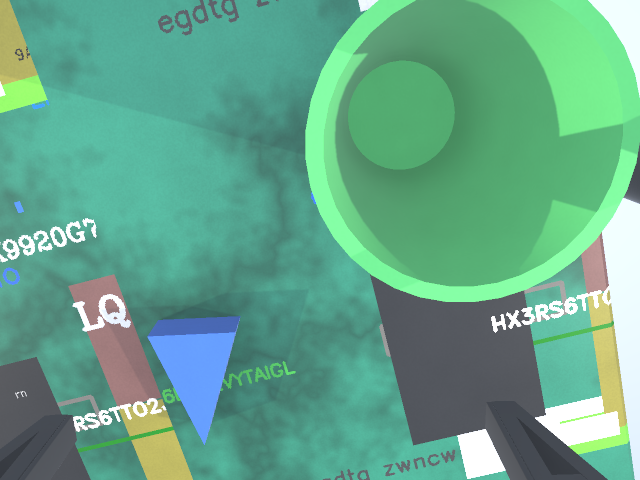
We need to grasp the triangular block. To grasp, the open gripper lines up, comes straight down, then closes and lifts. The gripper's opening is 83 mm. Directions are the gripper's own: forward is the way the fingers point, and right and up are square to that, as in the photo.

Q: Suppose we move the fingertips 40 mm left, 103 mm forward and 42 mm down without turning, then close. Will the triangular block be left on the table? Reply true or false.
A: false

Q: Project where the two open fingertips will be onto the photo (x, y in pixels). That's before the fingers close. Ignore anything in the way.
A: [99, 371] and [307, 365]

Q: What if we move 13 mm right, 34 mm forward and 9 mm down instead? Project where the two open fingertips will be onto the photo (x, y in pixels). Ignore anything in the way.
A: [182, 379] and [495, 370]

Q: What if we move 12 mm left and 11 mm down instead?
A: [28, 476] and [427, 464]

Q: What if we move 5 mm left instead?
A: [52, 427] and [462, 415]

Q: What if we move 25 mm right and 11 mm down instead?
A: [202, 471] and [603, 459]

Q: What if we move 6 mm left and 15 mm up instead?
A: [31, 361] and [456, 347]
